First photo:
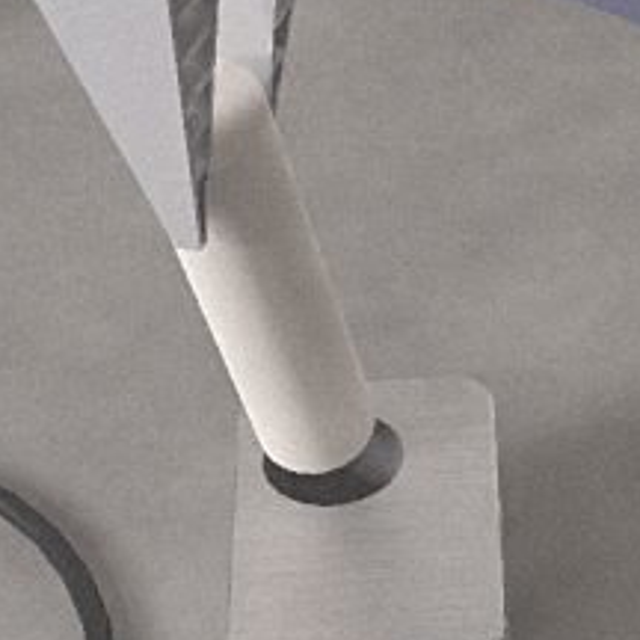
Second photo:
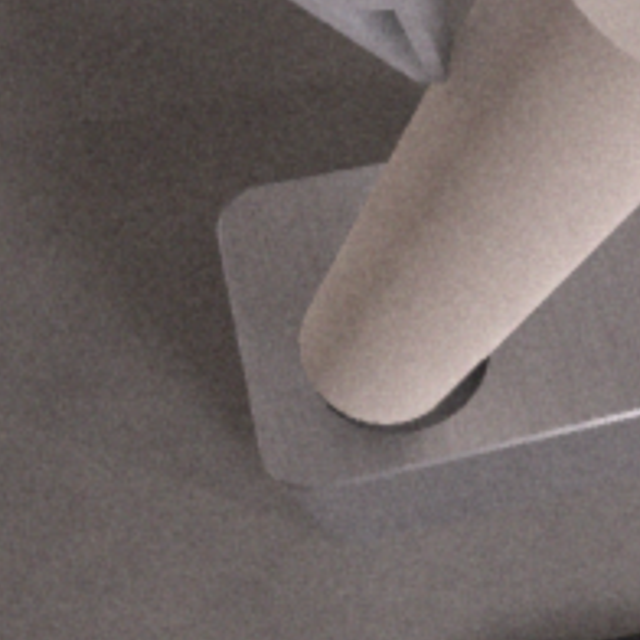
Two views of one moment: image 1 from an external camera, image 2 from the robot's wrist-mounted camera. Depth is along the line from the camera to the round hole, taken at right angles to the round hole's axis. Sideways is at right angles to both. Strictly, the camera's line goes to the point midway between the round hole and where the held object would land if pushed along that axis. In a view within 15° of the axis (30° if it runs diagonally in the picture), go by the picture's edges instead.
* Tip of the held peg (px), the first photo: (316,421)
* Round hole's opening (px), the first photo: (333,457)
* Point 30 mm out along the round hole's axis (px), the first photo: (317,349)
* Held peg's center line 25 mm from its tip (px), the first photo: (292,361)
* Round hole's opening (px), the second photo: (398,346)
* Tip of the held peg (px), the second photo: (381,347)
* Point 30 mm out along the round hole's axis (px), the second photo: (376,278)
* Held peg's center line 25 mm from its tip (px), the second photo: (422,293)
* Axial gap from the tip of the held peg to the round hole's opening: 8.6 mm
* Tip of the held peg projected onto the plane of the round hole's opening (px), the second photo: (387,364)
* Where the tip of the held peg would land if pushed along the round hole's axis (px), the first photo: (320,451)
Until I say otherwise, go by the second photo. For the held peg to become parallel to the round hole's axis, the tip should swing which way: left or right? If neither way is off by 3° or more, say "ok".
Right
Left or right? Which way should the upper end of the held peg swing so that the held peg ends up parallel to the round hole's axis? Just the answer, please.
Left
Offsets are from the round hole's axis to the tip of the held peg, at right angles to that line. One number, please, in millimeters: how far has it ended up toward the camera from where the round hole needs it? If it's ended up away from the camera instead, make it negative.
+2.4 mm
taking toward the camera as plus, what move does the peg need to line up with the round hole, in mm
-2.4 mm
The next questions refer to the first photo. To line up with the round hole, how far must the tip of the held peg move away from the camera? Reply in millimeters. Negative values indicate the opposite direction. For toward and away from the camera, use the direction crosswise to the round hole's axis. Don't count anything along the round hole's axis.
-2.7
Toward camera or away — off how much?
2.7 mm away from the camera.
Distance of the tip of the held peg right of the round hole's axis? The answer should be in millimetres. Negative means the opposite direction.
-2.4
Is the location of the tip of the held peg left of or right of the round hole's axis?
Left
